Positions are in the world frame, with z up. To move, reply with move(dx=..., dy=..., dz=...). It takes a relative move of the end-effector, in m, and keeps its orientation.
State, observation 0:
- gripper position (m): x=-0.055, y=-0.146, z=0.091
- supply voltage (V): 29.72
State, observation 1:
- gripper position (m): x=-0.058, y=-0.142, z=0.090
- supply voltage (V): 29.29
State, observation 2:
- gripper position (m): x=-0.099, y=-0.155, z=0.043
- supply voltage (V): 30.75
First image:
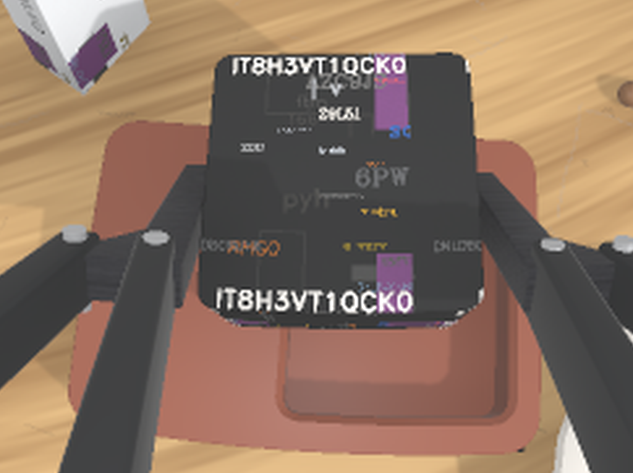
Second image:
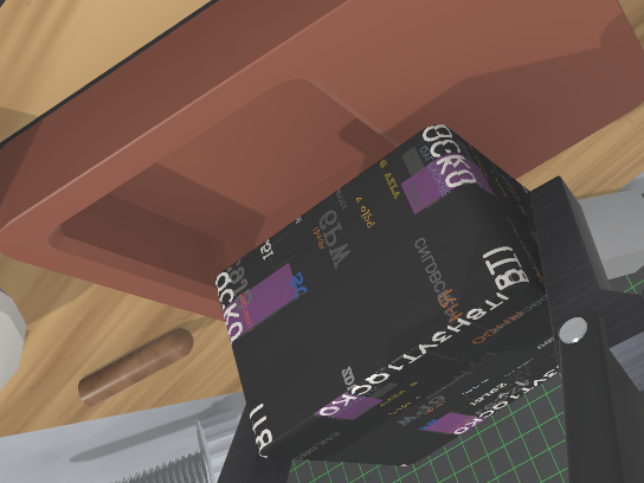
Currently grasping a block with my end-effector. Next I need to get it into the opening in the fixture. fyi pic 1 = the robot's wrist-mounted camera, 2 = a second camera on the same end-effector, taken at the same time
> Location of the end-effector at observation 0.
x=-0.055, y=-0.146, z=0.091
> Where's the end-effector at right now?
x=-0.099, y=-0.155, z=0.043
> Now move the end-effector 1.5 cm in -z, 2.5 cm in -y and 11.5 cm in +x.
move(dx=0.115, dy=-0.025, dz=-0.015)
